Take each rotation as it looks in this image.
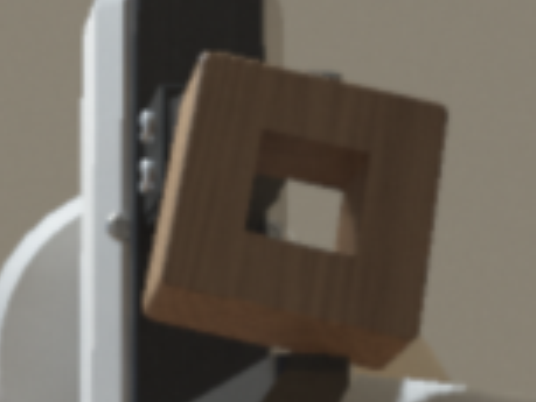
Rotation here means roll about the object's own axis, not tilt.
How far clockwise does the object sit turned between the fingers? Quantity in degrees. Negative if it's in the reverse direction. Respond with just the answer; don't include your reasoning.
+11.1
